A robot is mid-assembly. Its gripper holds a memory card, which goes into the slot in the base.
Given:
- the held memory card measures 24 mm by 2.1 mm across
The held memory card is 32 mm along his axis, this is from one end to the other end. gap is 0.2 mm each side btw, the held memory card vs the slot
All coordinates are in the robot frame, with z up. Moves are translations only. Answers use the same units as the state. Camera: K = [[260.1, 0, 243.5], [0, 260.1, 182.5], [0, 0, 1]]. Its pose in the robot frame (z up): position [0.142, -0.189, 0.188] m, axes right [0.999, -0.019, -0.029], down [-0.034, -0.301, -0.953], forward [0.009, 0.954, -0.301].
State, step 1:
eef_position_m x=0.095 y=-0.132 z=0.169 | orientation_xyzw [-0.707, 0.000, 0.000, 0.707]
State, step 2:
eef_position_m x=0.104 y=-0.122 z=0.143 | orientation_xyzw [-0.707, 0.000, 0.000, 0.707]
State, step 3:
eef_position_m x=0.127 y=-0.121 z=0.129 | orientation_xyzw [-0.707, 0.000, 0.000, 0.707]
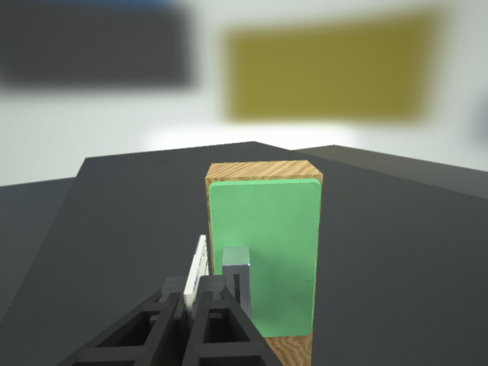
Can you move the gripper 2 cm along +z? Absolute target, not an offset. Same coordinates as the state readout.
x=0.127 y=-0.121 z=0.149
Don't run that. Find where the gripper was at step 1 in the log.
x=0.095 y=-0.132 z=0.169
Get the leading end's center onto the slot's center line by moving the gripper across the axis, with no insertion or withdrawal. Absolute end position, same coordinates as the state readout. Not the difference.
x=0.139 y=-0.121 z=0.108
